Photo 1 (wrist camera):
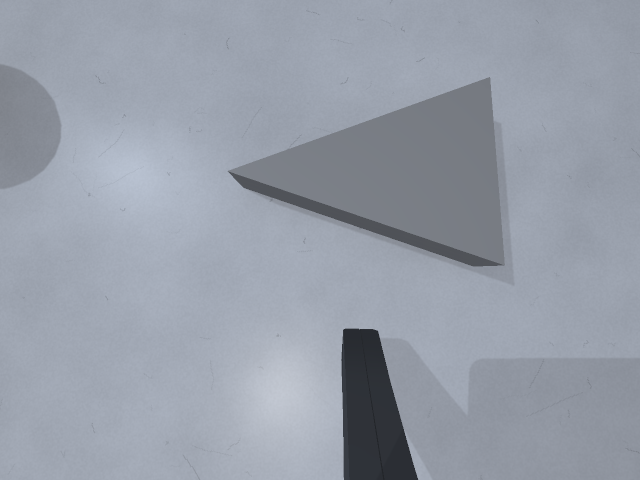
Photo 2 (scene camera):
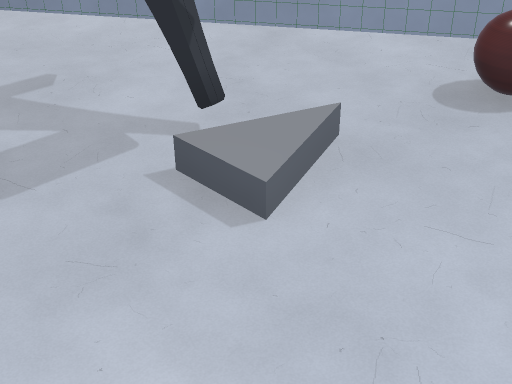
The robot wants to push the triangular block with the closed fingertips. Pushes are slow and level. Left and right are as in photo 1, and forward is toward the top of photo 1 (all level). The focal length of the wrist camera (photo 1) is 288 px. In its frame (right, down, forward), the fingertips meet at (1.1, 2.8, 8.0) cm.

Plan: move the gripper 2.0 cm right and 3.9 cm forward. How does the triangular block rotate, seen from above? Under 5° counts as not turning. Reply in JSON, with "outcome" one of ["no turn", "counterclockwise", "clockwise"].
{"outcome": "counterclockwise"}

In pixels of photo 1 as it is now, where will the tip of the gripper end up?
(424, 203)

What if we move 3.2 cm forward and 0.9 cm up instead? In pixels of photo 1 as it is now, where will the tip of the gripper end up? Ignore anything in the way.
(360, 221)

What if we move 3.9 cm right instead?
(498, 341)

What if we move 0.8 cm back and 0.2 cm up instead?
(359, 373)
